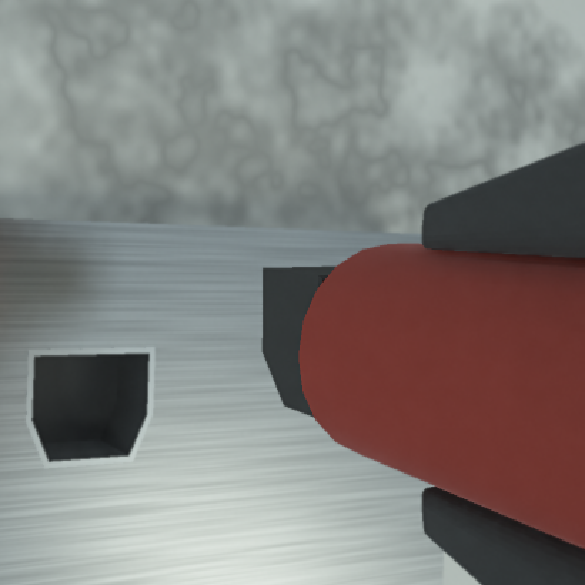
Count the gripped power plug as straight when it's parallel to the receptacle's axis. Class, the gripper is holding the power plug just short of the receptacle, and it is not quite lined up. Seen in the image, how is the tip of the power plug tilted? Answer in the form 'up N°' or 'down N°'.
up 2°
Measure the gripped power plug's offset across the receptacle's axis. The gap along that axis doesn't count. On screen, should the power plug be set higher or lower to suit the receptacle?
lower
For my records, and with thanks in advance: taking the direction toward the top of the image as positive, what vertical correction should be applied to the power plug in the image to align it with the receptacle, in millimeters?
-14.8 mm
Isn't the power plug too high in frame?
Yes
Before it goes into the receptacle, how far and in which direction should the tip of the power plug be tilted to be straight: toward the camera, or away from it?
3° toward the camera
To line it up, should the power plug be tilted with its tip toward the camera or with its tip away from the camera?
Tilt it 3° with its tip toward the camera.
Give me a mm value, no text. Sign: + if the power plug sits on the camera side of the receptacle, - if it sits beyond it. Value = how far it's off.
-4.4
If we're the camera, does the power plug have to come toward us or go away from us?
toward us
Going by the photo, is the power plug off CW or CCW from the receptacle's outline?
It's off 2° CCW.
